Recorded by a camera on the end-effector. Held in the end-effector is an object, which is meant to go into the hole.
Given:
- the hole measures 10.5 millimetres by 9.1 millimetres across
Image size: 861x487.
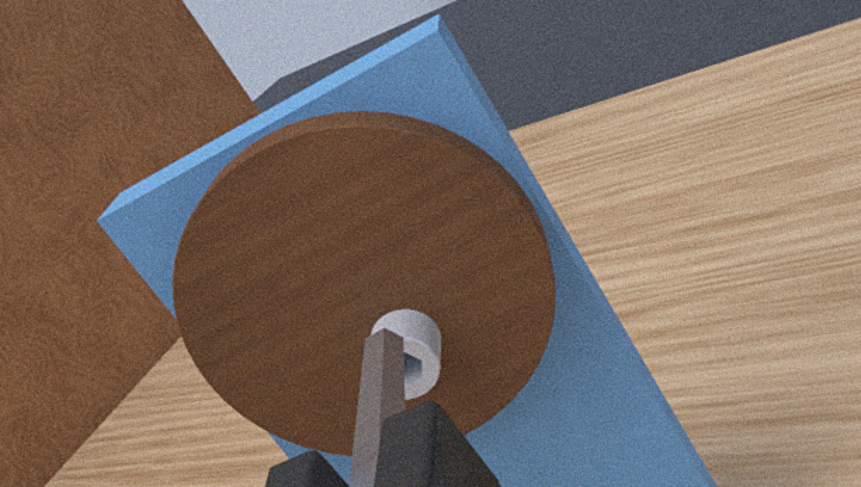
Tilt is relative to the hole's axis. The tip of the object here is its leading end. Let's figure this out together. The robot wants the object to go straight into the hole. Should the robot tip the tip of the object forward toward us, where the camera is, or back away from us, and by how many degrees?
Forward toward us, 15 degrees.

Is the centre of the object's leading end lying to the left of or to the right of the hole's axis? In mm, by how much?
4.8 mm left

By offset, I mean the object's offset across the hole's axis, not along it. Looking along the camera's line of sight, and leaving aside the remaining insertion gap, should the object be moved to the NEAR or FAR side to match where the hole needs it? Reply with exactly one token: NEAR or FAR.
FAR

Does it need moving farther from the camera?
Yes.

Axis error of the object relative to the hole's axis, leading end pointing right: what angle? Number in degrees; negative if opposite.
-2

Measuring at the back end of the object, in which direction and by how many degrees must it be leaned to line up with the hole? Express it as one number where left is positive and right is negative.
+2°
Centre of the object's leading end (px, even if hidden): (384,347)
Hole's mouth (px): (402,369)
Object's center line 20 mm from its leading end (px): (383,379)
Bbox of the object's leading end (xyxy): [368, 330, 401, 365]
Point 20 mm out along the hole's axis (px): (397,423)

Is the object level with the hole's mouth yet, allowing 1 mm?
No
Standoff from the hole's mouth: 10.2 mm
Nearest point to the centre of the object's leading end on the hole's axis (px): (400,395)
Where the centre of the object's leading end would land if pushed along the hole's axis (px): (388,323)
